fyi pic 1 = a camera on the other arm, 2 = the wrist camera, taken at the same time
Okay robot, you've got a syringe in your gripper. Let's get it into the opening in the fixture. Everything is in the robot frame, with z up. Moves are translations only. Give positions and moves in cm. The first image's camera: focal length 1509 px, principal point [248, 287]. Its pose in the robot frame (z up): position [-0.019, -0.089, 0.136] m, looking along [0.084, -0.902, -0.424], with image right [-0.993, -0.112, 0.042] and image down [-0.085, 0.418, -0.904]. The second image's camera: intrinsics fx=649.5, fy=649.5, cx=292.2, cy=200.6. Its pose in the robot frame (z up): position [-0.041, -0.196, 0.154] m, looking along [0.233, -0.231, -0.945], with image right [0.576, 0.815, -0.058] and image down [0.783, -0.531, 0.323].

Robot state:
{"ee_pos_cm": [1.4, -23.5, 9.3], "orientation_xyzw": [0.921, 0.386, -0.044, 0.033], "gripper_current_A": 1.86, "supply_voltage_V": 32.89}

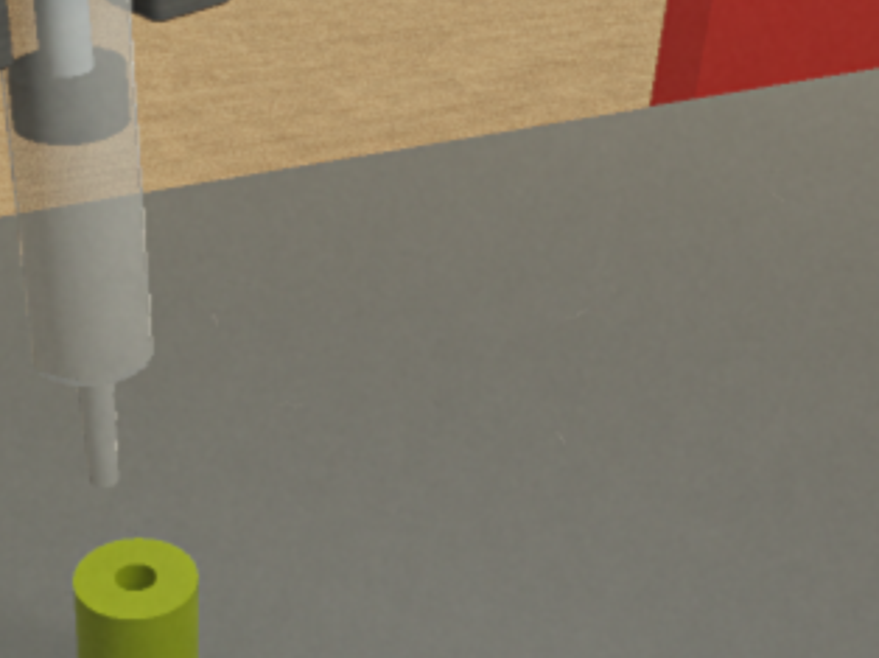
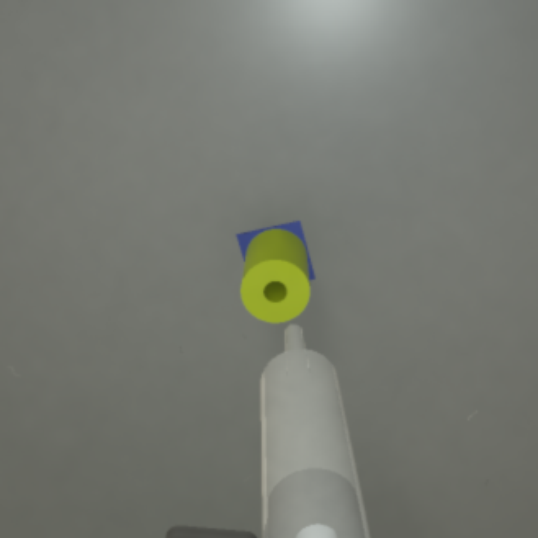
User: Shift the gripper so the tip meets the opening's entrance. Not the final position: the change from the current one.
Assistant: [-0.3, -0.4, -1.7]
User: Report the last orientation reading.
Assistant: [0.921, 0.386, -0.044, 0.033]
